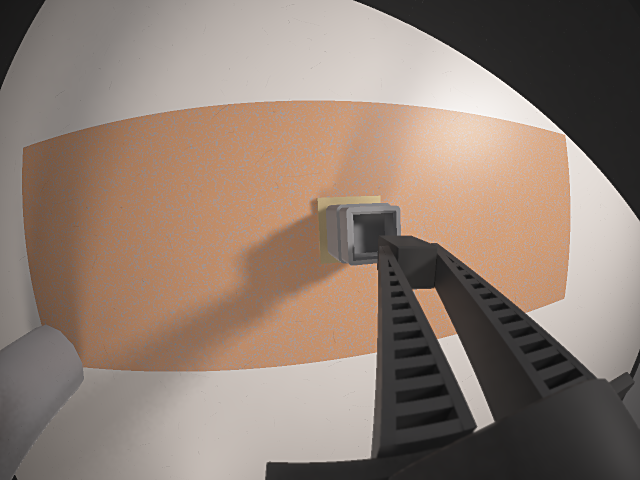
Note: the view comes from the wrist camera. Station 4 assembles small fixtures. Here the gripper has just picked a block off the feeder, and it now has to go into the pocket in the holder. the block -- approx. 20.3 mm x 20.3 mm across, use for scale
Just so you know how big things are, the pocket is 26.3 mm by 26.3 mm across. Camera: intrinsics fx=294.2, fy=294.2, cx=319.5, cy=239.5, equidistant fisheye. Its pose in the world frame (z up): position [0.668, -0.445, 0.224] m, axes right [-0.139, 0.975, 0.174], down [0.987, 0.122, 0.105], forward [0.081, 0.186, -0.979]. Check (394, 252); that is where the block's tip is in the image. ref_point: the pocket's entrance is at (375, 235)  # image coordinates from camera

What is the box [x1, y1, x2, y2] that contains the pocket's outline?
[353, 212, 395, 258]
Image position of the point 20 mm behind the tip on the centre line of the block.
(403, 258)
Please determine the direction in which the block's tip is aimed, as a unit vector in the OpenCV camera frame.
[-0.01, -0.14, 0.99]
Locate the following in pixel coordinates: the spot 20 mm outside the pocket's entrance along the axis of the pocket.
(388, 238)
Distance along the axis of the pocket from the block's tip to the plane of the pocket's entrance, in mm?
9.3 mm
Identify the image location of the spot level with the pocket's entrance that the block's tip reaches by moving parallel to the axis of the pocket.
(387, 250)
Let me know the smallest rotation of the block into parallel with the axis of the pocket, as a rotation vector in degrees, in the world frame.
[-9, -3, 0]
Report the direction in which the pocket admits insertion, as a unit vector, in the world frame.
[0.00, 0.00, -1.00]
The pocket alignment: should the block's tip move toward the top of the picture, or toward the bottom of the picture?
Up
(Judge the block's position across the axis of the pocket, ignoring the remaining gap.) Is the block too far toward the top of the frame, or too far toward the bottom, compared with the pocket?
Too far toward the bottom
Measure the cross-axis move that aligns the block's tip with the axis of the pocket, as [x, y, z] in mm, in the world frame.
[-8.1, -10.0, 0.0]
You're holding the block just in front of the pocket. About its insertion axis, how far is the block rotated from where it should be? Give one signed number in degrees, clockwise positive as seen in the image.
+3°
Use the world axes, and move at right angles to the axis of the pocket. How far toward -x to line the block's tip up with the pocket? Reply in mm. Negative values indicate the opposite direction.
8.1
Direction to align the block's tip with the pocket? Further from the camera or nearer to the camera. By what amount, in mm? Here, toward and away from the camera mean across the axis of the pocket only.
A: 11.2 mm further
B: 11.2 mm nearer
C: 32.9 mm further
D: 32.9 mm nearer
B
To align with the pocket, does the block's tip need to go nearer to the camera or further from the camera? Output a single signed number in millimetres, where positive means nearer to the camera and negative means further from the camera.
11.2
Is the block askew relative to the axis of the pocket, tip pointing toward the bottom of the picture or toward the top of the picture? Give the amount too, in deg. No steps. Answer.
Up, 4 deg
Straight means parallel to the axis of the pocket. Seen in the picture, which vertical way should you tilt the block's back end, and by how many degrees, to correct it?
Up, 4°
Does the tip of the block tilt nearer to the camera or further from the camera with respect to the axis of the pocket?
Further
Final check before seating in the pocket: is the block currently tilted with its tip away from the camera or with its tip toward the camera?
It is tilted with its tip 9° away from the camera.
